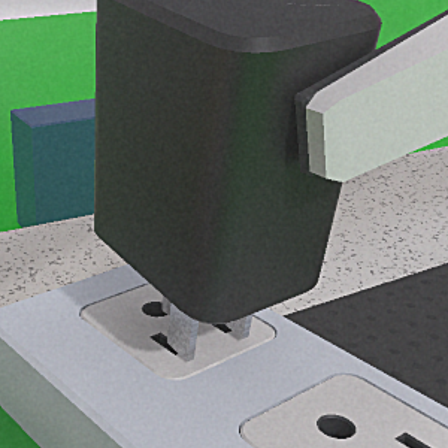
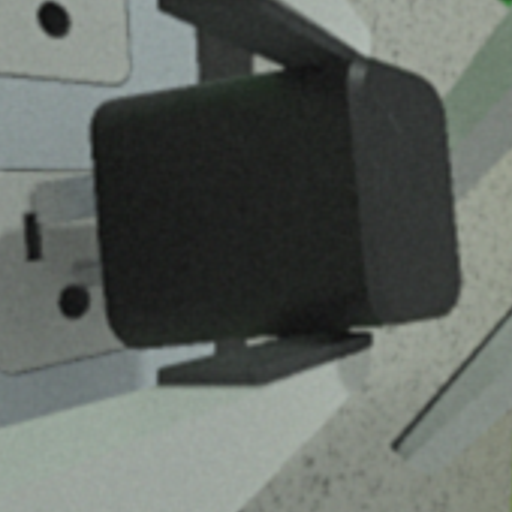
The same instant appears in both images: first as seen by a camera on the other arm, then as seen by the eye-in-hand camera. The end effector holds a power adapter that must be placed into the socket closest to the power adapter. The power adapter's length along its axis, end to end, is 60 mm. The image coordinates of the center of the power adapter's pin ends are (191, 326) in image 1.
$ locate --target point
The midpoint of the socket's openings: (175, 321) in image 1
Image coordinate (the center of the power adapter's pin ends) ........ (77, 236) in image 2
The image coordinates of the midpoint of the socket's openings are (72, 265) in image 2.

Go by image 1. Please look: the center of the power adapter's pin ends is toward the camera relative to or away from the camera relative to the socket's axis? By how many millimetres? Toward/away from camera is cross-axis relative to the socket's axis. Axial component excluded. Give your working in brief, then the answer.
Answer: Image 1: tip at (191, 326), socket at (175, 321)
Image 2: tip at (77, 236), socket at (72, 265)
Let g be the gap along the axis, d the offset away from image 1's camera, and s the offset to the right in image 1
s ≈ 3.1 mm
In image 1 it looks -0.7 mm out along the axis: 0.85 g + 0.53 d - 0.01 s = -0.7
In image 2 it looks 0.6 mm out along the axis: 0.66 g - 0.45 d - 0.6 s = 0.6
Solving: g = 1.4 mm, d = -3.5 mm
=> Toward, 3.5 mm
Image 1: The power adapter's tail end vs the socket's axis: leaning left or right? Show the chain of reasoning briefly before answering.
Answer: Tip at (191, 326)
50 mm back along its center line: (222, 66)
If it were straight, that would be at (213, 54)
The difference has a component of 9.7 px right
At about 6.66 px/mm, that's 9.7 / 6.66 = 1.5 mm
Its tail end leans asin(1.5 / 50) = 2° that way, so its tip points left
=> Right
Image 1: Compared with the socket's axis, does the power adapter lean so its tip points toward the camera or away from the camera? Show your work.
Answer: If it were straight, the power adapter would be seen about 58° from end-on
It's seen about 51° from end-on
Its tail end leans 58 - 51 = 7° toward the camera, so its tip points away from the camera
=> Away
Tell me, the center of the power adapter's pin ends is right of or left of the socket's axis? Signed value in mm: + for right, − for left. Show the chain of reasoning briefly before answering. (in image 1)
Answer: Tip at (191, 326), socket at (175, 321)
Gap along the axis ≈ 1.3 mm
Pushed straight in, it lands at (190, 332)
Its miss has a component of 16.1 px right
Scale that way ≈ 5.18 px/mm
Offset = 16.1 / 5.18 = 3.1 mm
=> 3.1
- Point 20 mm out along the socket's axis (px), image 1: (181, 228)
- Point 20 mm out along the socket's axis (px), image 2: (172, 266)
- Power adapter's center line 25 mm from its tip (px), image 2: (209, 219)
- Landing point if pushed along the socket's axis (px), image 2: (70, 236)
